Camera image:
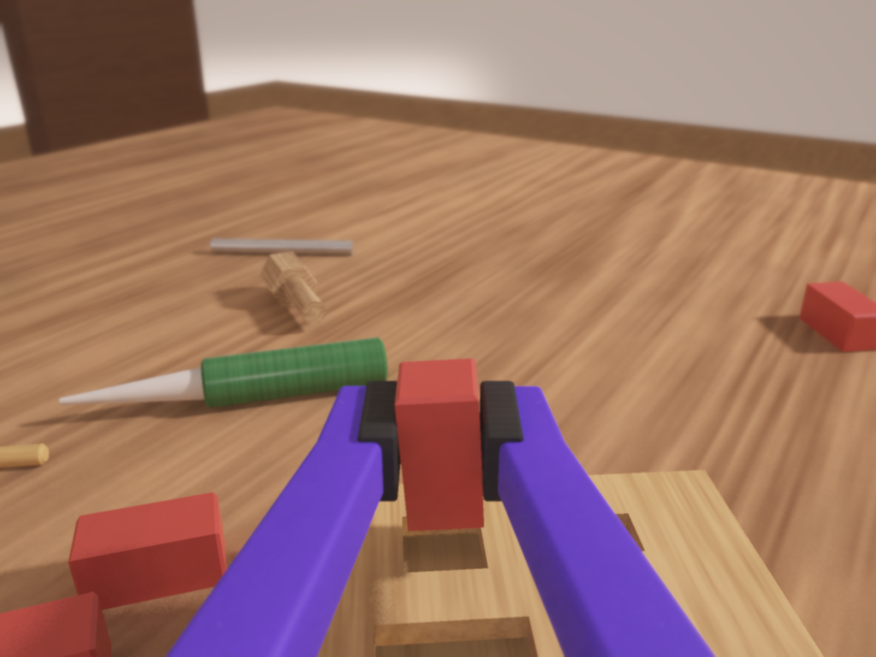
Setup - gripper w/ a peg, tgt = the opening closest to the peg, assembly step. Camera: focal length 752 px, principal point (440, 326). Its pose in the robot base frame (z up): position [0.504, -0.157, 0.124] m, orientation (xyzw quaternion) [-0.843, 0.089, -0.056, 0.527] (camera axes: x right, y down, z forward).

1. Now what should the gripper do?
Tilt the peg's top 3.5° to the right, pivoting on its bottom. Twist it 4.2° anticlockwise, as seen from its top. Then guide it straight in.
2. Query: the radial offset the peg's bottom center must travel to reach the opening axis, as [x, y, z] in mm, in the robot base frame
[-0.4, 0.7, 0.0]
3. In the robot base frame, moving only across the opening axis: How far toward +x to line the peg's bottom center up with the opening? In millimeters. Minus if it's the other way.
-0.4
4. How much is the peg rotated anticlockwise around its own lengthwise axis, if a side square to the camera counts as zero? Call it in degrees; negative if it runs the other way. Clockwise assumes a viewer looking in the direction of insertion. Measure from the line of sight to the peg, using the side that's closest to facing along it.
-2.4
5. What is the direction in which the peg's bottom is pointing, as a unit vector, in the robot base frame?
[0.06, 0.00, -1.00]
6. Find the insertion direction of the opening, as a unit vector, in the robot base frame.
[0.00, 0.00, -1.00]
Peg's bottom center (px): (446, 507)
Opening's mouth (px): (443, 541)
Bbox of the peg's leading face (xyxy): [412, 484, 480, 531]
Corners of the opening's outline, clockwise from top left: (401, 516), (478, 512), (488, 568), (404, 572)
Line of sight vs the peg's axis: 49.9°
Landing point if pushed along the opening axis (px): (445, 543)
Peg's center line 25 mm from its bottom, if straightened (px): (446, 399)
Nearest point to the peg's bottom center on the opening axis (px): (443, 505)
